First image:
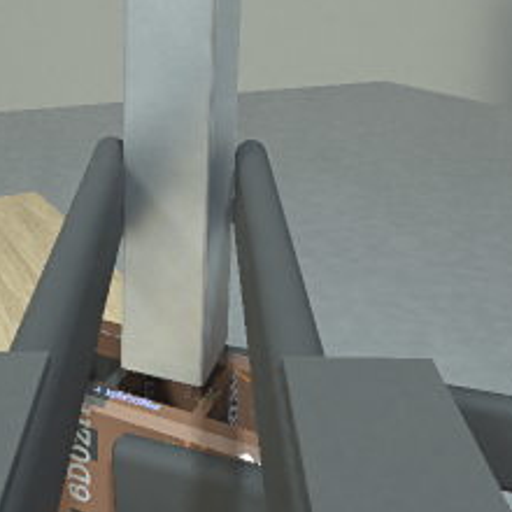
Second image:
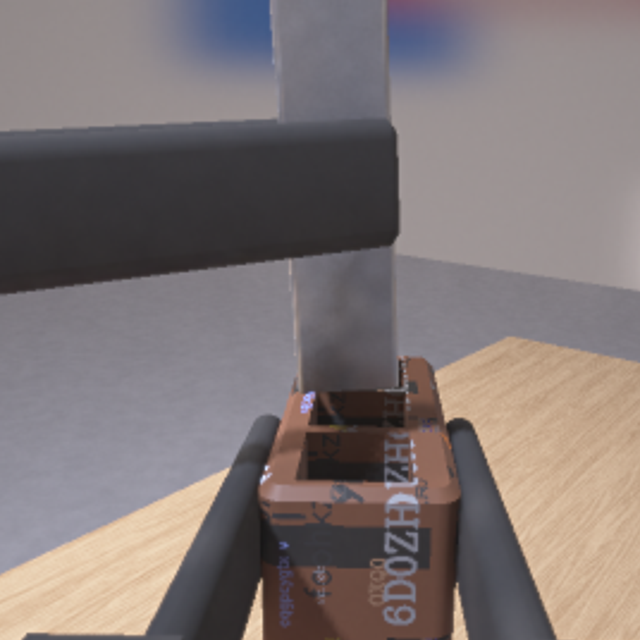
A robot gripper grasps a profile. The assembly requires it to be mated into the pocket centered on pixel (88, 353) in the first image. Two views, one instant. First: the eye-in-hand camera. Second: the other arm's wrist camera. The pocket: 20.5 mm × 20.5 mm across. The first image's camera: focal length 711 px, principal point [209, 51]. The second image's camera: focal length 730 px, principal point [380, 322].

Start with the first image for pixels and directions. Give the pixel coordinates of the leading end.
[176, 351]
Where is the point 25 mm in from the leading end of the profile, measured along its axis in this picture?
[178, 252]
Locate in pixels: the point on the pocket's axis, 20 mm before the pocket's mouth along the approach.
[88, 279]
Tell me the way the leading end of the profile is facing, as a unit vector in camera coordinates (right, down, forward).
[-0.03, 0.98, 0.19]
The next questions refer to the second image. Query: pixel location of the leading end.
[346, 372]
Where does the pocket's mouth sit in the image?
[362, 371]
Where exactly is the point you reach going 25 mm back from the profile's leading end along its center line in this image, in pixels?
[340, 254]
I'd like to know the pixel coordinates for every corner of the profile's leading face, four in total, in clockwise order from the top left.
[298, 359], [388, 353], [399, 386], [298, 394]
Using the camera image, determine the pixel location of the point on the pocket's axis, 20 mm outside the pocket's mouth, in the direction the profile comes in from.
[363, 292]
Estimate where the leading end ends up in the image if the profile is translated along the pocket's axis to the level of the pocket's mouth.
[345, 411]
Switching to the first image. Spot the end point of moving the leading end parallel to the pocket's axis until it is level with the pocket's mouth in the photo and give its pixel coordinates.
[175, 386]
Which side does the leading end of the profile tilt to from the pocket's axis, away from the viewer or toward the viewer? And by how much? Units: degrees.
4° away
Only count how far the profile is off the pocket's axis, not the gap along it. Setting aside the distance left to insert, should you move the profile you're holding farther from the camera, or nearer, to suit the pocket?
Farther
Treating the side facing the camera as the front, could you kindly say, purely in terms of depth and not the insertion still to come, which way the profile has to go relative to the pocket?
Toward the back
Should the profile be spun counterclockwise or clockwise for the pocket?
Clockwise
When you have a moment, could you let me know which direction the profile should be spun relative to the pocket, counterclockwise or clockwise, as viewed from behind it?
Clockwise
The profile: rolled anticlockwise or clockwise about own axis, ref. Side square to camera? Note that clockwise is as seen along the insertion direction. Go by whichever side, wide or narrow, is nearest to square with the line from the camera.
Clockwise
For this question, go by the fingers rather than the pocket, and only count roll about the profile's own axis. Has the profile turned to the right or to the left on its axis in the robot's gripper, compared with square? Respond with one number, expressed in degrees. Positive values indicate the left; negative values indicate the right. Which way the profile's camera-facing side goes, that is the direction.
19
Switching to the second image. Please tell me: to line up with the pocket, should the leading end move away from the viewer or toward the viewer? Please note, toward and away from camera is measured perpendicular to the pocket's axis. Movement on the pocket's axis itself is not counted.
Away
